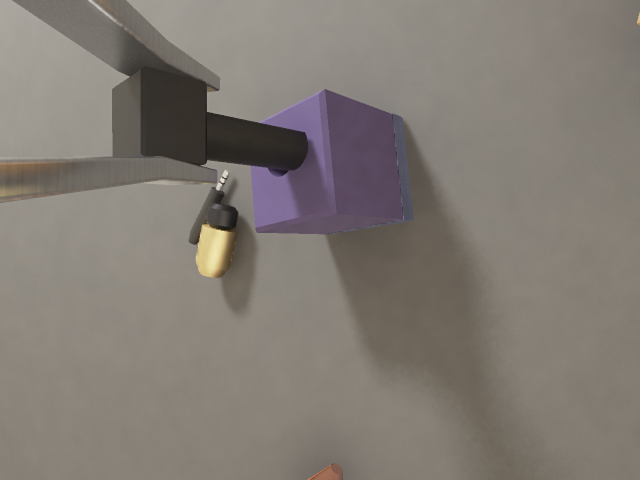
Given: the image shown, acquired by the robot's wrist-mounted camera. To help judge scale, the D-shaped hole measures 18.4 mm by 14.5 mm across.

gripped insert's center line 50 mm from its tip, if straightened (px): (181, 123)
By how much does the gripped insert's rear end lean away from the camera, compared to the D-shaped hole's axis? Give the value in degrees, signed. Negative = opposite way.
3
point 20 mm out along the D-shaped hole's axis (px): (240, 147)
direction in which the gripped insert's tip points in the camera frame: [0.73, -0.01, 0.68]
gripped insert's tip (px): (295, 148)
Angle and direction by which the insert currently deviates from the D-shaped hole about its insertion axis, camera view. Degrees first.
9° clockwise
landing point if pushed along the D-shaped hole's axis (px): (296, 148)
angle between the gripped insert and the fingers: 24°
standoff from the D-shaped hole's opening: 0.6 mm
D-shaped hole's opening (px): (279, 155)
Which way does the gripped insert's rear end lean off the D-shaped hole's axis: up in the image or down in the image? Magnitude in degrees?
down, 2°
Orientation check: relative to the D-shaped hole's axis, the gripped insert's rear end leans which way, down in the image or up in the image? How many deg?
down, 2°
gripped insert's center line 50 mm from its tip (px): (177, 128)
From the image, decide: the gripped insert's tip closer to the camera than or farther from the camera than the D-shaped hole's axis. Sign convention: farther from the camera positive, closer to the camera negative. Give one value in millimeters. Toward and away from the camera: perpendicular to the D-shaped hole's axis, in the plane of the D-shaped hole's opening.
-9.4
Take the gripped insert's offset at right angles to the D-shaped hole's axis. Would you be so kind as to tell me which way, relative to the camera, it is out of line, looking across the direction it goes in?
Toward the camera
